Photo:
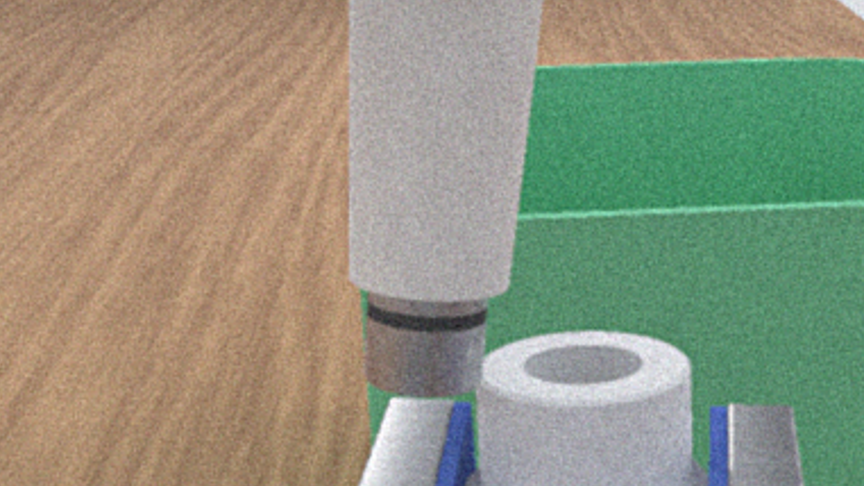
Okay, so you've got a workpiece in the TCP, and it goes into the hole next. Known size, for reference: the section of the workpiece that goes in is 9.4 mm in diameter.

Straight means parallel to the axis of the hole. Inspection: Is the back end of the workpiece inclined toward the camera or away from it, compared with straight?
The back end is inclined 2° away from the camera.
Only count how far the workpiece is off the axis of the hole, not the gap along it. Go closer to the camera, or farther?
Farther.
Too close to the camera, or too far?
Too close.
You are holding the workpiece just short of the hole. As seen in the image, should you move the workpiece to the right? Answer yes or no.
Yes
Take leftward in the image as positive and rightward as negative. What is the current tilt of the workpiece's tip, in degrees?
6°
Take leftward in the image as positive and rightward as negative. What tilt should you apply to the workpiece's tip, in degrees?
-6°
